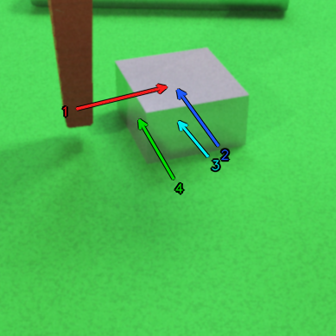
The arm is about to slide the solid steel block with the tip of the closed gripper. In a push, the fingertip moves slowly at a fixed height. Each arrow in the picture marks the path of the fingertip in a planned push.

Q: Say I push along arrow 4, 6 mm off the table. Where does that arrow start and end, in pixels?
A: From (173, 178) to (139, 120)

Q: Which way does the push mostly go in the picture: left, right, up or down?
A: up

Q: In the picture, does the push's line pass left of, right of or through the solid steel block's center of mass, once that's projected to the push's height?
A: Left of it

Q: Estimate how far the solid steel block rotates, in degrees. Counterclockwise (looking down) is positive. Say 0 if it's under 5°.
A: -41
